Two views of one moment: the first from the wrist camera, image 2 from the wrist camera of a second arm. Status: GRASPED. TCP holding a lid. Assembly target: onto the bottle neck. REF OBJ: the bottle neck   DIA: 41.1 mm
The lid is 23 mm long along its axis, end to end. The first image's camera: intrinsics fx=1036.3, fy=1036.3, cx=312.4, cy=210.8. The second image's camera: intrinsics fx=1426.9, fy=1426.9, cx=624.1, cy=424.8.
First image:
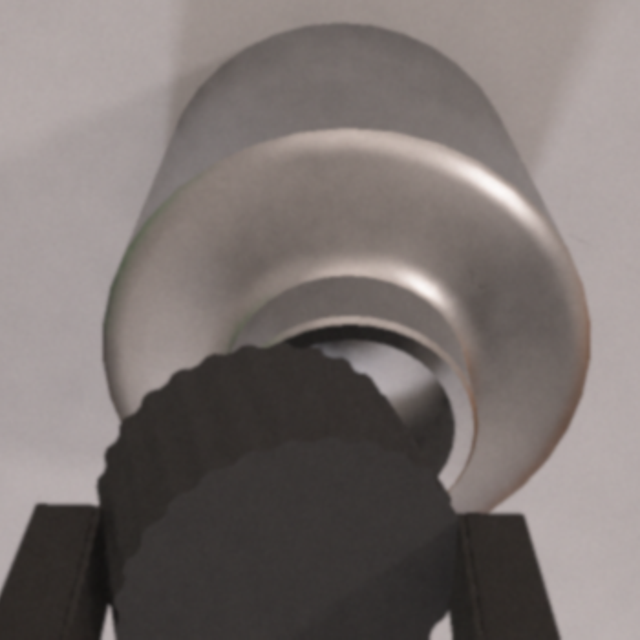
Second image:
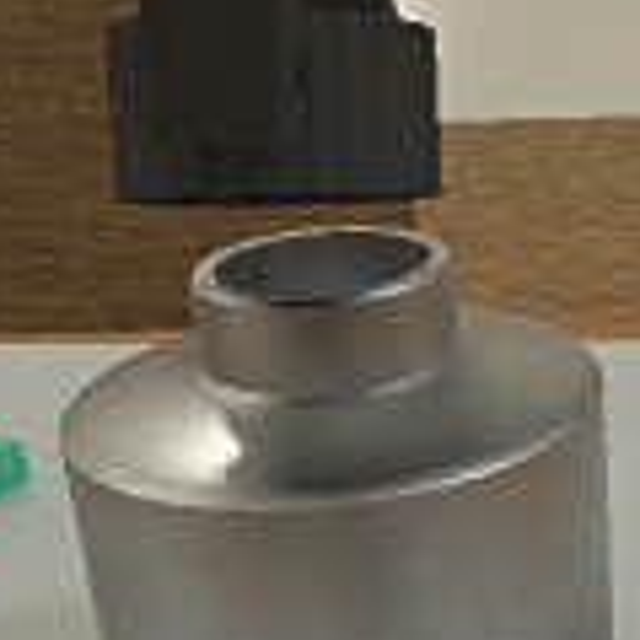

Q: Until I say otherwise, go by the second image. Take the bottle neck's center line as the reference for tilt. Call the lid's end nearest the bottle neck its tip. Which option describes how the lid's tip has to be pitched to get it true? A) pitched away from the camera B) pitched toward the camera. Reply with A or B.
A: A
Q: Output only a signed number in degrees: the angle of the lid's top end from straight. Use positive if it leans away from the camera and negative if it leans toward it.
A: 16
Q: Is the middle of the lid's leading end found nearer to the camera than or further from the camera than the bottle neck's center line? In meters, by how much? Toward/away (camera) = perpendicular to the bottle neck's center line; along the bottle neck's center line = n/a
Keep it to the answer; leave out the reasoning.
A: nearer, 0.0133 m
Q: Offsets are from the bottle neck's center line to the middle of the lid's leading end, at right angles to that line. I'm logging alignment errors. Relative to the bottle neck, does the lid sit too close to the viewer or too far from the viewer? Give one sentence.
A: It sits too close to the viewer.
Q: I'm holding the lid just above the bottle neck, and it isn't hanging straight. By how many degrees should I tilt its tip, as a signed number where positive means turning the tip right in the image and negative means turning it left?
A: 4°
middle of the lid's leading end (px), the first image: (254, 481)
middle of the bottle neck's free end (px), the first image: (348, 432)
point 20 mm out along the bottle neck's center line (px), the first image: (352, 516)
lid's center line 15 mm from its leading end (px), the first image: (280, 548)
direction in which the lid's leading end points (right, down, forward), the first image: [-0.28, -0.37, 0.89]
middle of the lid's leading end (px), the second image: (283, 200)
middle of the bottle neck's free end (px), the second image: (323, 261)
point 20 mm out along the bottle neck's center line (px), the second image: (308, 133)
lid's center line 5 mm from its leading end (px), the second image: (281, 164)
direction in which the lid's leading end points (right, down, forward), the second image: [0.03, 0.99, 0.12]
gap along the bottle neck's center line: 0.0134 m
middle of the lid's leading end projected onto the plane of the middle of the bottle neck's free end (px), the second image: (295, 289)
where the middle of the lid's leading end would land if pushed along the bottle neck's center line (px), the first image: (259, 427)
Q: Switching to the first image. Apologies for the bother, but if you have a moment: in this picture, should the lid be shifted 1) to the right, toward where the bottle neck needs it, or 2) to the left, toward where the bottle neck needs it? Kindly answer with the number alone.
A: 1
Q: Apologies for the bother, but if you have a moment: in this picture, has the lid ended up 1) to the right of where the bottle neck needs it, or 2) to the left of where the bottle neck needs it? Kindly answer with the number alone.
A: 2
